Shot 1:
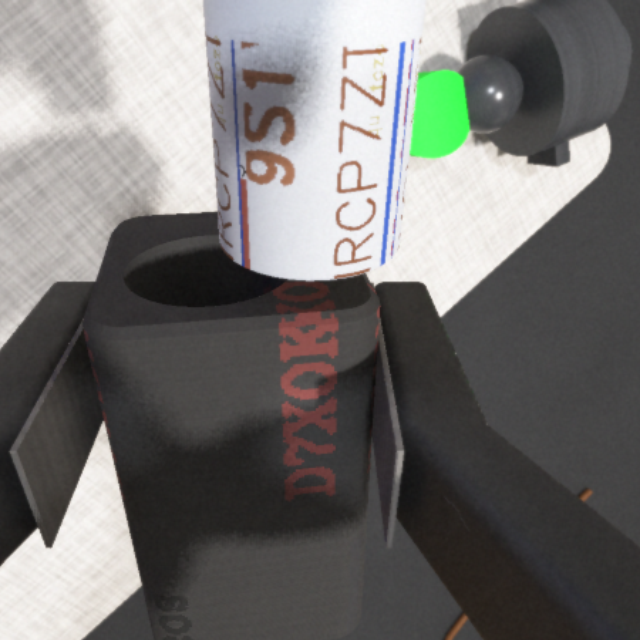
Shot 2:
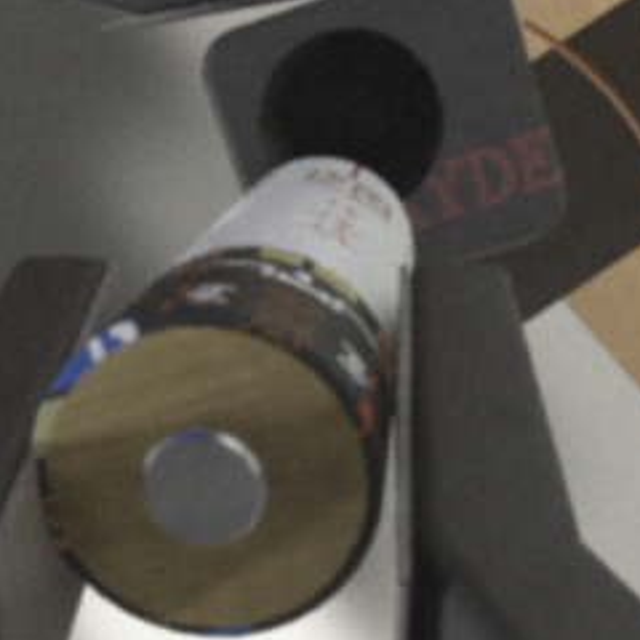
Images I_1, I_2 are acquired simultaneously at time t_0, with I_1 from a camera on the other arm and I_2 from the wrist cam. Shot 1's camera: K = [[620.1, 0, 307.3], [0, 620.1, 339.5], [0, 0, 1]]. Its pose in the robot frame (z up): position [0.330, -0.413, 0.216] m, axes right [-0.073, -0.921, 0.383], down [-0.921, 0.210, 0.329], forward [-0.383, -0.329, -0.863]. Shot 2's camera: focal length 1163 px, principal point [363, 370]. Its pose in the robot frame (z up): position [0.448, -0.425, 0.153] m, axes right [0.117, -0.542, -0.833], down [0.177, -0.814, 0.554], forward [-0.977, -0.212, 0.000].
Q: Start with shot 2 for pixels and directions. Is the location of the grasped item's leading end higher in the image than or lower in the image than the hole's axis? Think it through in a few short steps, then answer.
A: Leading end at [322, 248], hole at [351, 124]
Gap along the axis ≈ 5.9 mm
Pushed straight in, it lands at [325, 240]
Its miss has a component of 116.6 px toward the bottom of the picture
Scale that way ≈ 8.45 px/mm
Offset = 116.6 / 8.45 = 13.8 mm
So: Lower

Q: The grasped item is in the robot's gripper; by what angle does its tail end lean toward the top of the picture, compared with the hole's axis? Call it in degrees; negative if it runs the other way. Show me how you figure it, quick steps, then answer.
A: Leading end at [322, 248]
50 mm back along its center line: [257, 379]
If it were straight, that would be at [282, 361]
The difference has a component of 18.8 px toward the bottom of the picture
At about 12.91 px/mm, that's 18.8 / 12.91 = 1.5 mm
Its tail end leans asin(1.5 / 50) = 2° that way, so its leading end points toward the top of the picture
So: -2

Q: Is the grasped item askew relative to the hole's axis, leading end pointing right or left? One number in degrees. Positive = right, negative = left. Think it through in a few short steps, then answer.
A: Leading end at [322, 248]
50 mm back along its center line: [257, 379]
If it were straight, that would be at [282, 361]
The difference has a component of 25.5 px left
At about 13.37 px/mm, that's 25.5 / 13.37 = 1.9 mm
Its tail end leans asin(1.9 / 50) = 2° that way, so its leading end points right
So: 2
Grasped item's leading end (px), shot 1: [309, 240]
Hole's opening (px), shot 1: [209, 266]
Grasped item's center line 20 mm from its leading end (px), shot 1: [313, 55]
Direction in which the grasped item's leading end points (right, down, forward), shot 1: [-0.01, 0.83, 0.56]
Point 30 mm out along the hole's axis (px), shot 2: [340, 144]
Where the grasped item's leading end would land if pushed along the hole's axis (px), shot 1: [310, 285]

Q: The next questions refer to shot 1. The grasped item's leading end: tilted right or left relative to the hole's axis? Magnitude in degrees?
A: Left, 1 deg

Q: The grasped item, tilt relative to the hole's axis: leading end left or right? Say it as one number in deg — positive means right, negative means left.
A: -1

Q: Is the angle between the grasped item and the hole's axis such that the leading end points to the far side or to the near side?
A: Far side
